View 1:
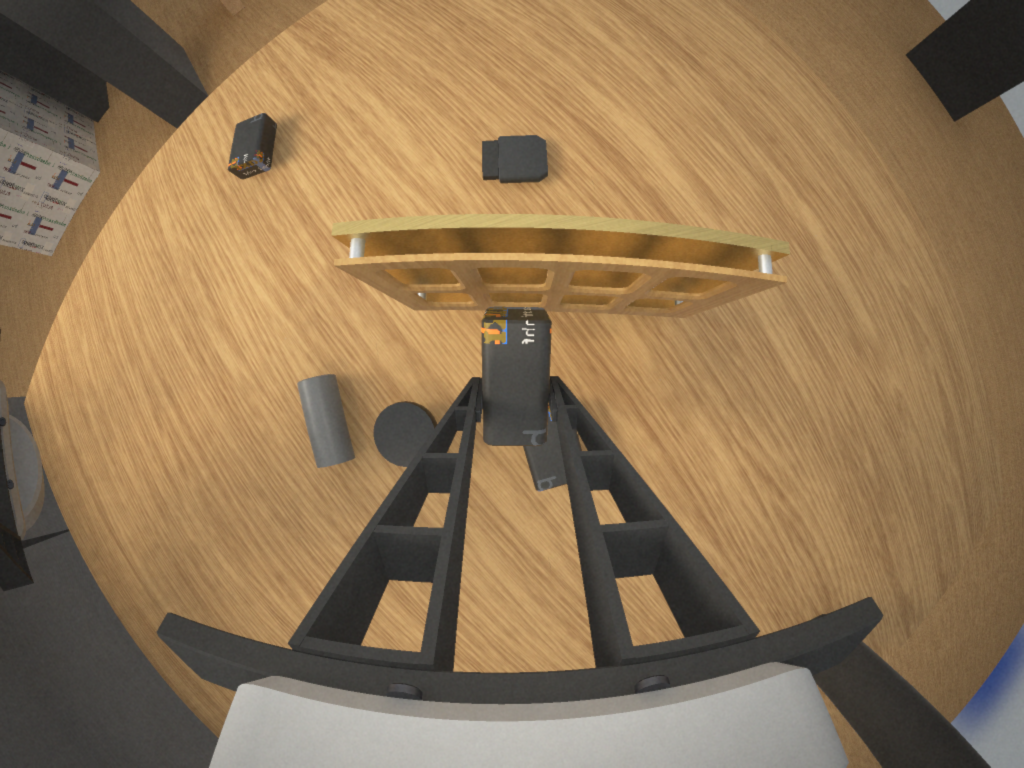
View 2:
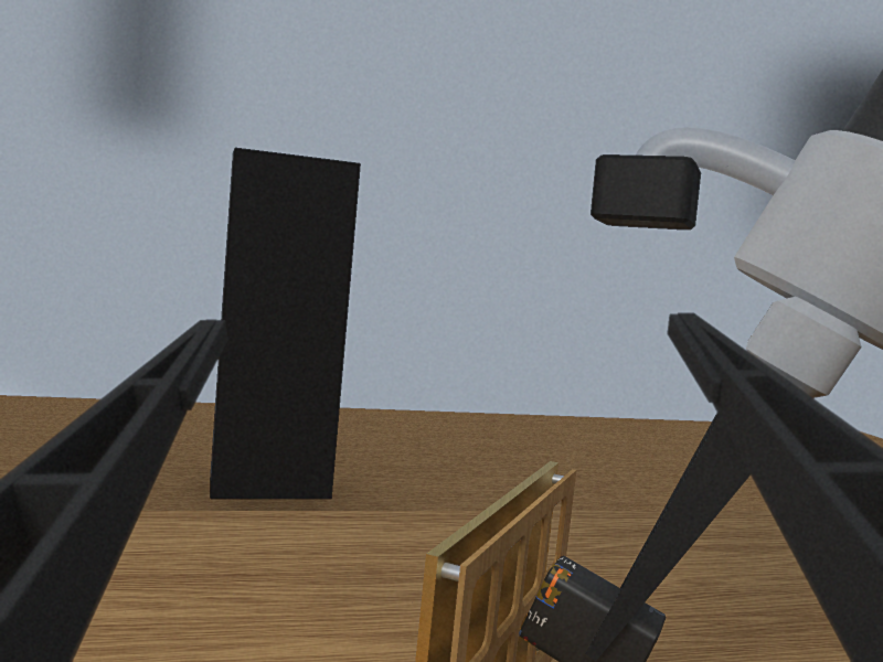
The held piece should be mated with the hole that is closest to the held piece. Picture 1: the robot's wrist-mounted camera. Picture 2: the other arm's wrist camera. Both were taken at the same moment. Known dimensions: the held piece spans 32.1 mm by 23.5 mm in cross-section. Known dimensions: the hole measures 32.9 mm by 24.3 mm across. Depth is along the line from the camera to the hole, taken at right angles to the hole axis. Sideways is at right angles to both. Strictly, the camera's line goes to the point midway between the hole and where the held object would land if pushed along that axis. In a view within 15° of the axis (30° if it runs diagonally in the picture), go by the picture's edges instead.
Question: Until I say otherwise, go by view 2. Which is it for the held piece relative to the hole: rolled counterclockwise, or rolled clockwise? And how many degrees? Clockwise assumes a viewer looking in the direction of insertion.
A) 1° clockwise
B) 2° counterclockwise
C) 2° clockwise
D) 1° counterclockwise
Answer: C
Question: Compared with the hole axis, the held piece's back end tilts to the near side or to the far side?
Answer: far side
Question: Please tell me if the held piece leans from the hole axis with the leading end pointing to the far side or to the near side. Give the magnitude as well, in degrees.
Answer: near side, 7°
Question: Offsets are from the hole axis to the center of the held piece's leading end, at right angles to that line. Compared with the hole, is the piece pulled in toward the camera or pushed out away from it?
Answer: Pushed out
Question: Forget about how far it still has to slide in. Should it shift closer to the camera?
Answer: Yes
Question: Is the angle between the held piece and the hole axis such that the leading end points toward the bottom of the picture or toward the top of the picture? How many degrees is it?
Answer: up, 16°
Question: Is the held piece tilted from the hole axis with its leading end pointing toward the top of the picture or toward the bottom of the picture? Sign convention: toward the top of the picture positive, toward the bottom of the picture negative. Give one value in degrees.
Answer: 16
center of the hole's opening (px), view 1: (513, 280)
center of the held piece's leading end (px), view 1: (516, 312)
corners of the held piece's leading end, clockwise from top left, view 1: (488, 306), (543, 307), (550, 320), (483, 320)
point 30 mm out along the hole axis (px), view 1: (511, 363)
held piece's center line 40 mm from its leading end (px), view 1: (515, 415)
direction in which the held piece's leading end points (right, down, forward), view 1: [0.01, -0.94, -0.33]
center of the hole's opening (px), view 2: (511, 585)
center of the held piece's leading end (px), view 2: (540, 594)
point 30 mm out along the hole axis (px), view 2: (584, 605)
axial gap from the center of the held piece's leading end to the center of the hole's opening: 12 mm
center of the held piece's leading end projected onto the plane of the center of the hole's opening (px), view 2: (512, 586)
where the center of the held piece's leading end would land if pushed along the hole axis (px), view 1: (517, 281)
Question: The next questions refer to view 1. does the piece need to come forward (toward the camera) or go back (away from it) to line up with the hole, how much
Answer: forward, 1 mm
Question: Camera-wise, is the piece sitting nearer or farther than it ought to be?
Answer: farther
